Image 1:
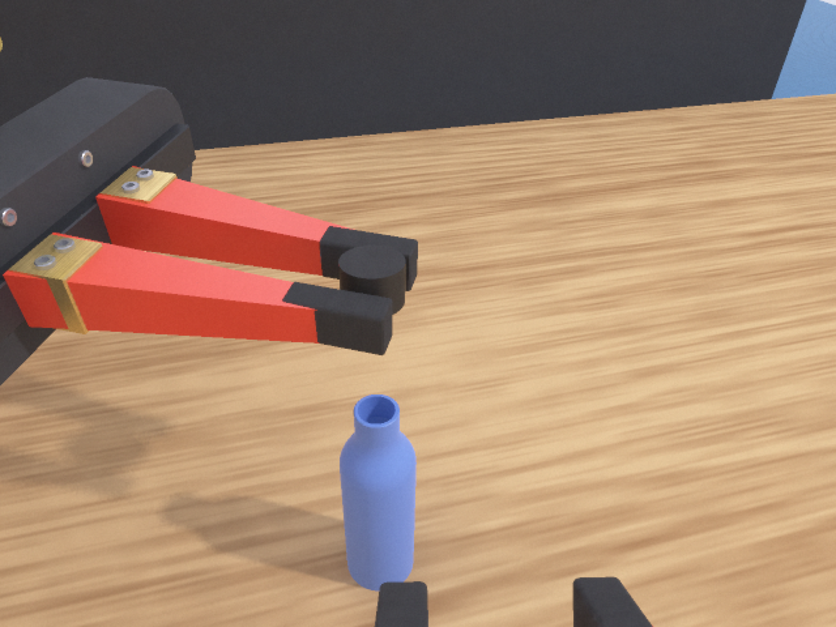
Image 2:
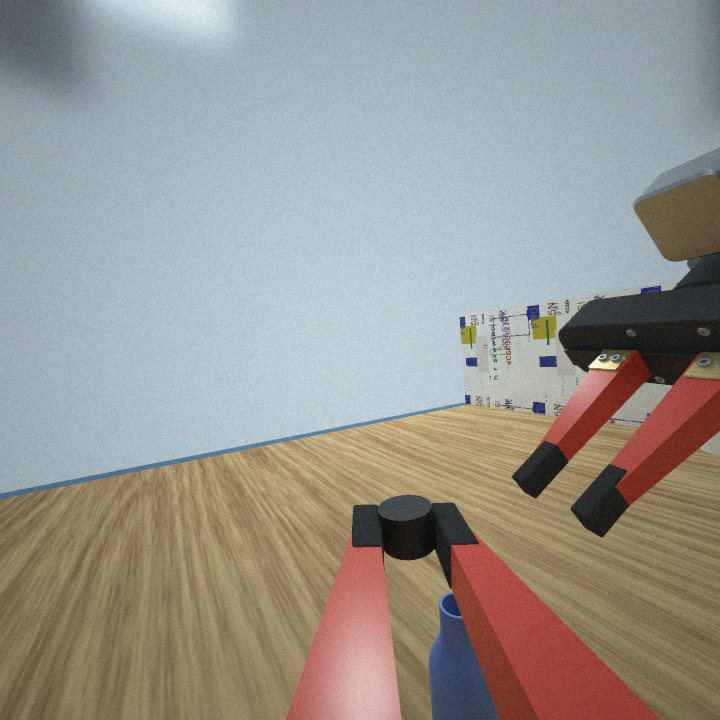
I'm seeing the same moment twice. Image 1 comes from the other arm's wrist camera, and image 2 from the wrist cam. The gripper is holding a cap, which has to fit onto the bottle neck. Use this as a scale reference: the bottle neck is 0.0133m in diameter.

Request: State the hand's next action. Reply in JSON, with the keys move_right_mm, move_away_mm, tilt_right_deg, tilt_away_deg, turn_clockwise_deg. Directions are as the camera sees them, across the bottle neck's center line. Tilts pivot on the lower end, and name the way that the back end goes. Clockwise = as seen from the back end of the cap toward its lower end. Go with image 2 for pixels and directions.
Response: {"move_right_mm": 15.0, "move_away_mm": 7.9, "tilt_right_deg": 3, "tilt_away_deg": 1, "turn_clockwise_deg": 0}
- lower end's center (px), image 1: [372, 301]
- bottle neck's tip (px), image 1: [376, 409]
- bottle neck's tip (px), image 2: [457, 604]
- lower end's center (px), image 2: [409, 544]
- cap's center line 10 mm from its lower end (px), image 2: [405, 515]
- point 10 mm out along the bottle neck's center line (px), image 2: [455, 577]
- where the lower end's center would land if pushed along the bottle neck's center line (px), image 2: [415, 619]
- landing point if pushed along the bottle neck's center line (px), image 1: [374, 369]
